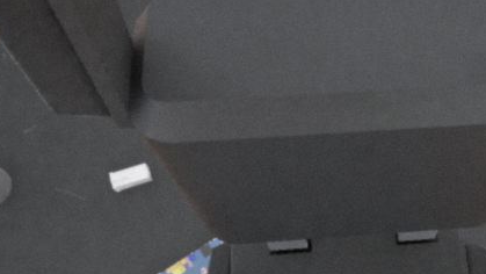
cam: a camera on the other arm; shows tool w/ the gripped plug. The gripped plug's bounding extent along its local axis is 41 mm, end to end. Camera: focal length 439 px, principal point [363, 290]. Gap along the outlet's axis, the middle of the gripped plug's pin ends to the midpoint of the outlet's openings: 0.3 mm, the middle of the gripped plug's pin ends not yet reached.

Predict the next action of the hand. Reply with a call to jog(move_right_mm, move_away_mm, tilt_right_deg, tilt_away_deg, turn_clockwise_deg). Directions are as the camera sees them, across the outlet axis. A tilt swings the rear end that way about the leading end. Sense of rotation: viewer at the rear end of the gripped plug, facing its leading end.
jog(0.2, 0.0, -1, 0, 0)
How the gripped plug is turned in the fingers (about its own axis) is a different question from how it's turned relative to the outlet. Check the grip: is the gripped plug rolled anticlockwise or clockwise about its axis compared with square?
clockwise
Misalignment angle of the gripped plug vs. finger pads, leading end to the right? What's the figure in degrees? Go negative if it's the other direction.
9
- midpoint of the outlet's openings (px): [353, 235]
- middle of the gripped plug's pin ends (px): [352, 235]
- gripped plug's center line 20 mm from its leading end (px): [351, 170]
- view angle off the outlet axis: 25°
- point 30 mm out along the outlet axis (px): [350, 119]
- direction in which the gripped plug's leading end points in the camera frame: [-0.02, 0.30, 0.95]
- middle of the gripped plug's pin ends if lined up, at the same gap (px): [353, 234]
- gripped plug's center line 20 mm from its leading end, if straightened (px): [350, 170]
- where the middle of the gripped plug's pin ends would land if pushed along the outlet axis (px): [352, 235]
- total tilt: 1°
